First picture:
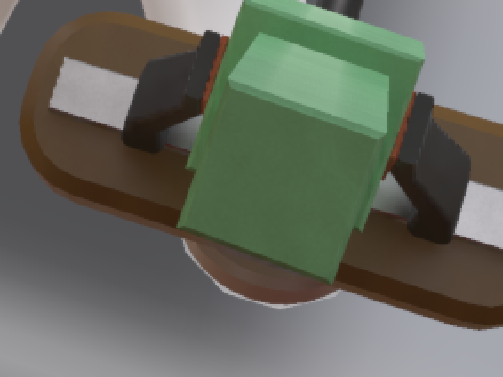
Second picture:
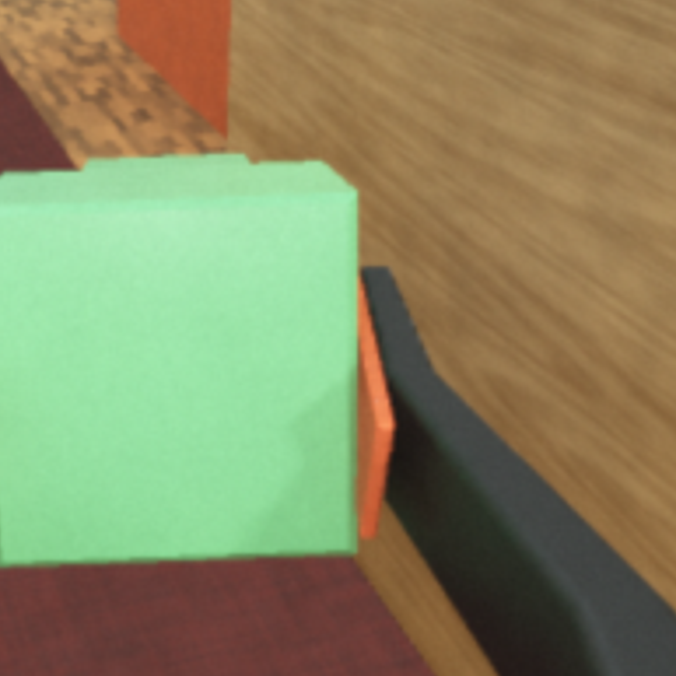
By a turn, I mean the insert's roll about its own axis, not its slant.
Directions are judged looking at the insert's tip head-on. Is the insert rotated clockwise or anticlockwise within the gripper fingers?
clockwise

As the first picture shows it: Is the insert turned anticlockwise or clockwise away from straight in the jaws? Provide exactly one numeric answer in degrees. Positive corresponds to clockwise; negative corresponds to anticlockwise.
3

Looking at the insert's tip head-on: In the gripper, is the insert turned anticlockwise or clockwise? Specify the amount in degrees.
clockwise, 3 degrees
